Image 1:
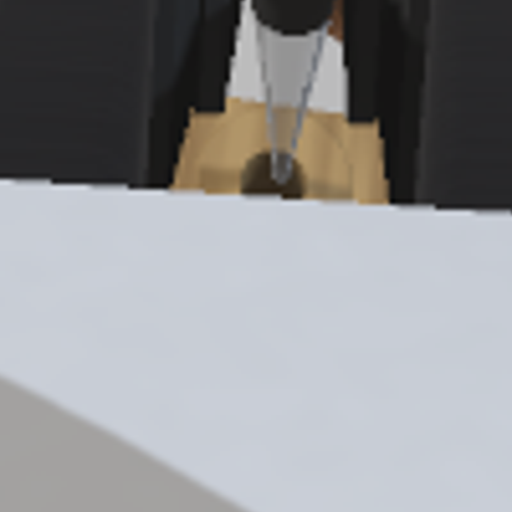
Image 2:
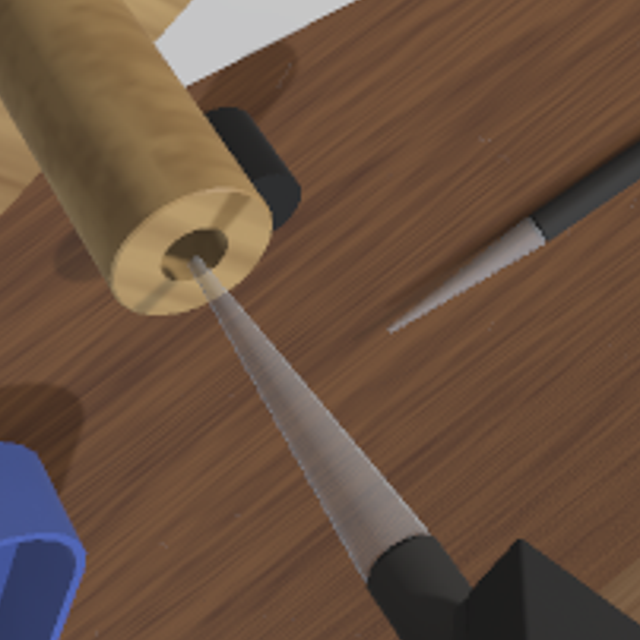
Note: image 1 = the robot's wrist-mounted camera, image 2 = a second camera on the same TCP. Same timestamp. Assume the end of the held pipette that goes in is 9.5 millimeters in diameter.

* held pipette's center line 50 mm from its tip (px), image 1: (291, 17)
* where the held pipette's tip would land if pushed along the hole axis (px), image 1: (281, 178)
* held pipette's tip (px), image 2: (194, 262)
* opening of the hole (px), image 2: (194, 254)
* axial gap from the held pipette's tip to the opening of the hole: 0 mm
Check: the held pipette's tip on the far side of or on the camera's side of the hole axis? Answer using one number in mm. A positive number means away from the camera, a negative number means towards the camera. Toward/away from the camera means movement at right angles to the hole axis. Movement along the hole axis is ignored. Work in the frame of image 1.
1
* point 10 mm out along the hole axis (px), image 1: (277, 156)
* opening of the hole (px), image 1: (273, 182)
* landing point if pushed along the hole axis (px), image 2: (193, 261)
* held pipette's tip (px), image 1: (281, 178)
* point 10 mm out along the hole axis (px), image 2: (226, 304)
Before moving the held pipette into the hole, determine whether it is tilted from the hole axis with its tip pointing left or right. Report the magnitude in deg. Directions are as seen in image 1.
right, 1.7°
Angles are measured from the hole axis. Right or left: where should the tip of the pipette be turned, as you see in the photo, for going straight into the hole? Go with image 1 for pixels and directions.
left
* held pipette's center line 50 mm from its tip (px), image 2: (381, 533)
